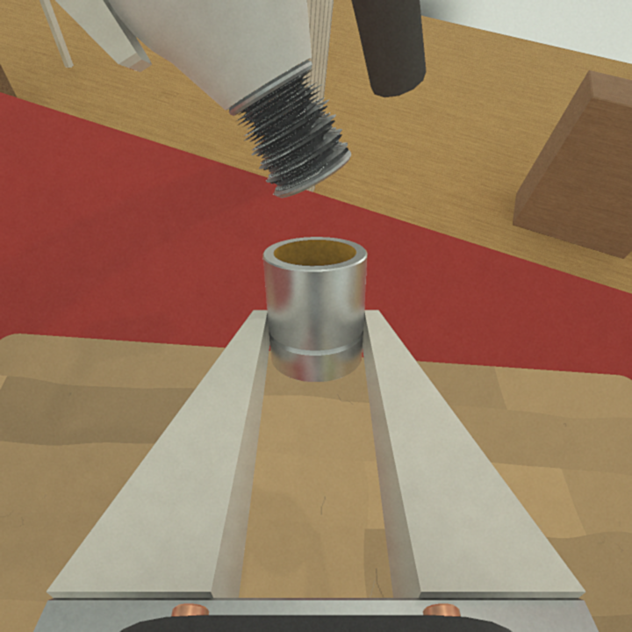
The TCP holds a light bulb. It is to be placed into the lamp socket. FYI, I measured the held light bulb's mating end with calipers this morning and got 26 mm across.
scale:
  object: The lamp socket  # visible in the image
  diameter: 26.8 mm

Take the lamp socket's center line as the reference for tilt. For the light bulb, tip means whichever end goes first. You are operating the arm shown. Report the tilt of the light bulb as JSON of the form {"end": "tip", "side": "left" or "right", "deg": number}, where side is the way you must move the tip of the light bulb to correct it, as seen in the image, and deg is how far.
{"end": "tip", "side": "left", "deg": 26}

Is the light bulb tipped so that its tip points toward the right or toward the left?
Its tip points toward the right.

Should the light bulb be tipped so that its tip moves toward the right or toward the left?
Its tip should move toward the left.

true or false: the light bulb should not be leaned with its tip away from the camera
true
